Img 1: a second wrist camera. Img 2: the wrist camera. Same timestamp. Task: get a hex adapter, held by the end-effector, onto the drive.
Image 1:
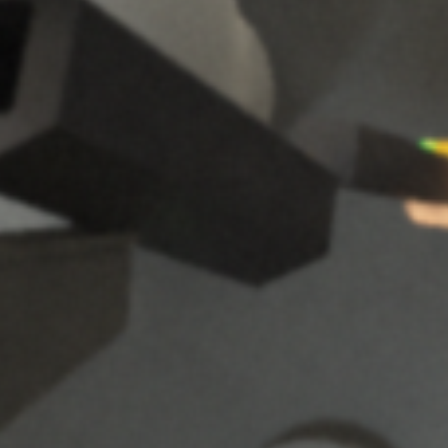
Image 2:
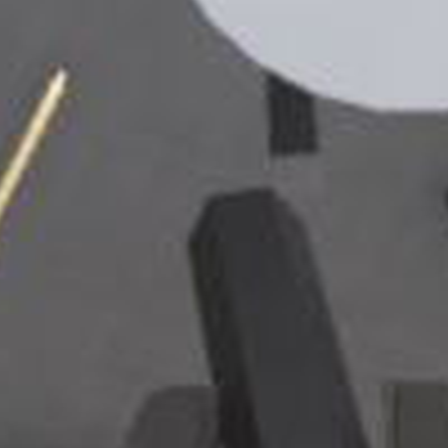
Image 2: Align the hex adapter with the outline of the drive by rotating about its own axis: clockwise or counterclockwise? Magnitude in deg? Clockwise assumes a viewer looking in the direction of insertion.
0.0°

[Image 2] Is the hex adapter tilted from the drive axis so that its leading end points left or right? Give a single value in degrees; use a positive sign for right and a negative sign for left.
-7.6

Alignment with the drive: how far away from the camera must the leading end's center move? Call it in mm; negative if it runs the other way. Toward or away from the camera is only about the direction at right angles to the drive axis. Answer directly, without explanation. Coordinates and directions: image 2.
+0.6

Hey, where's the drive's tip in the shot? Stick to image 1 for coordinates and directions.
[325, 150]

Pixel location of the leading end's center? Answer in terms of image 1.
[269, 210]

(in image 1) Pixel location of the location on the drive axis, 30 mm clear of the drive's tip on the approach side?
[201, 114]

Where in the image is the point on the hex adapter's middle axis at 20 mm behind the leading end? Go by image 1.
[179, 163]

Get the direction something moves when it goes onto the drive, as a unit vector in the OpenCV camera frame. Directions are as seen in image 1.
[0.26, 0.16, 0.95]

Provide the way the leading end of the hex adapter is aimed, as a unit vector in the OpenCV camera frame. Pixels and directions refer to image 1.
[0.25, 0.29, 0.92]

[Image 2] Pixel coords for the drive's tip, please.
[296, 175]

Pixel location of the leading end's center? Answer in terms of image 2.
[245, 230]

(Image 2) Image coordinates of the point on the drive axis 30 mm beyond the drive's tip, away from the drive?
[307, 341]

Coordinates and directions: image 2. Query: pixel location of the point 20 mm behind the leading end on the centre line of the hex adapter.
[271, 344]

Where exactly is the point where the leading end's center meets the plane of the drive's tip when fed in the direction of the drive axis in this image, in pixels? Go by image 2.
[243, 174]

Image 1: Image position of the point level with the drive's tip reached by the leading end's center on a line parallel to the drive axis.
[310, 215]
